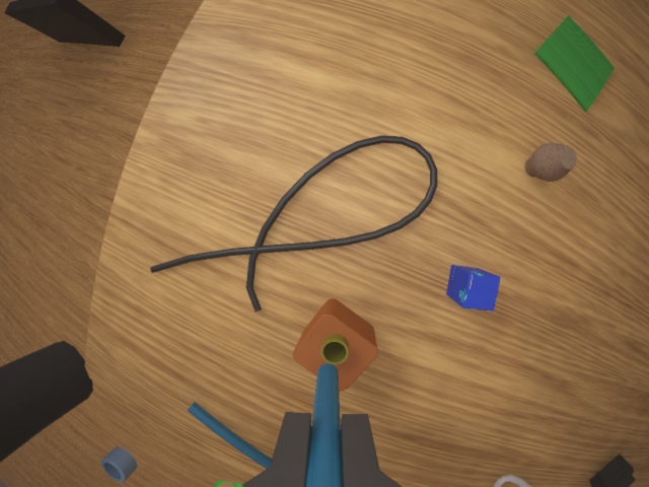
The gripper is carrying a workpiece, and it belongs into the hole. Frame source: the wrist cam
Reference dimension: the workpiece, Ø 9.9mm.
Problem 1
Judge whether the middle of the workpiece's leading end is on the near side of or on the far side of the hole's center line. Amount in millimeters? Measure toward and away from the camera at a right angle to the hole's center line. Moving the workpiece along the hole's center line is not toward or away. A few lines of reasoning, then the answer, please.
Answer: Tip at (327, 372), hole at (334, 352)
Gap along the axis ≈ 17.3 mm
Pushed straight in, it lands at (330, 357)
Its miss has a component of 6.2 px to the far side
Scale that way ≈ 1.72 px/mm
Offset = 6.2 / 1.72 = 3.6 mm
Answer: 3.6 mm to the far side

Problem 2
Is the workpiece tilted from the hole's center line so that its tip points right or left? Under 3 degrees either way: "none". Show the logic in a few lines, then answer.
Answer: Tip at (327, 372)
50 mm back along its center line: (325, 438)
If it were straight, that would be at (314, 437)
The difference has a component of 11.0 px right
At about 3.02 px/mm, that's 11.0 / 3.02 = 3.6 mm
Its rear end leans asin(3.6 / 50) = 4° that way, so its tip points left
Answer: Left

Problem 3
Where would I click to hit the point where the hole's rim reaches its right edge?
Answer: (345, 354)

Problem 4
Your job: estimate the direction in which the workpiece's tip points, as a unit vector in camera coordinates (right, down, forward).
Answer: [0.03, -0.06, 1.00]

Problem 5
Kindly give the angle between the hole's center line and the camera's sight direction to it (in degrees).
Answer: 24

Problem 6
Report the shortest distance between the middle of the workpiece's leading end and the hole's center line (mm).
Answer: 3.9
